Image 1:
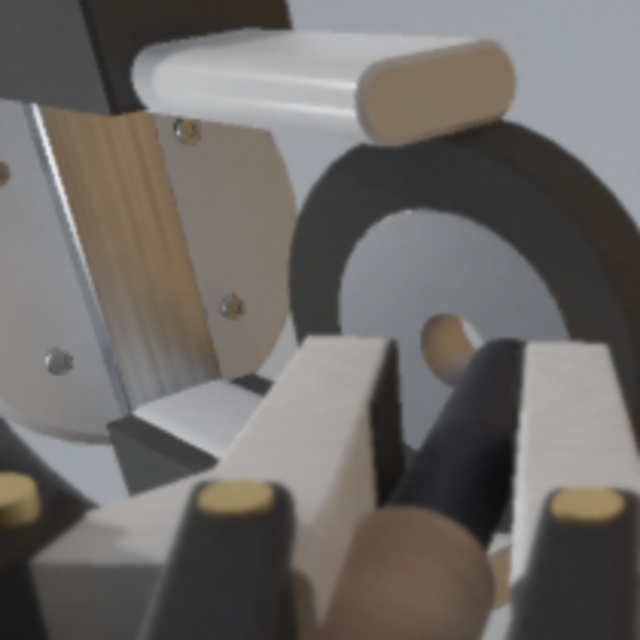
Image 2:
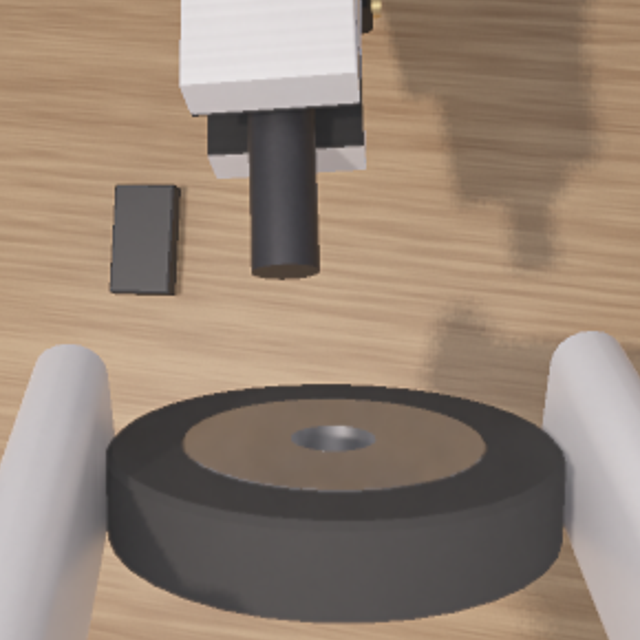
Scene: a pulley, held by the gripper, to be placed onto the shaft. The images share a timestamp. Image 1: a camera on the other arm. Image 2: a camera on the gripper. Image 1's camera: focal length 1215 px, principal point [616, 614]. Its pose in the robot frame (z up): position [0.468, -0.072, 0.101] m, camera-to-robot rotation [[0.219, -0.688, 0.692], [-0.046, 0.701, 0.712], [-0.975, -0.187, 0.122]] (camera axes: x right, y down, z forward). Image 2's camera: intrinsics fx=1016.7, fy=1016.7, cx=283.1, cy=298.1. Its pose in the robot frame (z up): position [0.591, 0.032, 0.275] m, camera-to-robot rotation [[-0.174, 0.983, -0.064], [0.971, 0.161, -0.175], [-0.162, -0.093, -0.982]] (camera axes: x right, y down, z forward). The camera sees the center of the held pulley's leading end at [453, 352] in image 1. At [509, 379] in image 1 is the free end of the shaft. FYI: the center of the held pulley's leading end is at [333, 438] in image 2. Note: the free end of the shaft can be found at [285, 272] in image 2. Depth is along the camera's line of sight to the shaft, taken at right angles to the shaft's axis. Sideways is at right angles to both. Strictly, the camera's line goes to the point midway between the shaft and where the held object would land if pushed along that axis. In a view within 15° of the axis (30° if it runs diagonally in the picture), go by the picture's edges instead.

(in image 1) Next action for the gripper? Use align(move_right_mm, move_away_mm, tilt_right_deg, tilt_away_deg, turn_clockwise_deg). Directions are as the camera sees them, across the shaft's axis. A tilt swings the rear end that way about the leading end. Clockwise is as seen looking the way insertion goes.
align(7.5, -11.4, -16, 13, 0)
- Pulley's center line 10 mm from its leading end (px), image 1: [492, 325]
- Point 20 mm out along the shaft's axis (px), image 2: [289, 414]
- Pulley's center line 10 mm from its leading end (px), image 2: [332, 514]
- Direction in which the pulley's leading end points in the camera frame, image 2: [0.00, -0.99, -0.16]
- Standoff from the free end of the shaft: 24.1 mm
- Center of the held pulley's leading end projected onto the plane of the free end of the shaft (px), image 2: [326, 248]
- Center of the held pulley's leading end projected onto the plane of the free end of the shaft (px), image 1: [408, 425]

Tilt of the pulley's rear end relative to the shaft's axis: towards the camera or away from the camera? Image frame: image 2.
Away

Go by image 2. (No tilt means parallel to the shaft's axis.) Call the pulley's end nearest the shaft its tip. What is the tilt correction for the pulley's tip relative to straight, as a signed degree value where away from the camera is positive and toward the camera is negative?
+21°
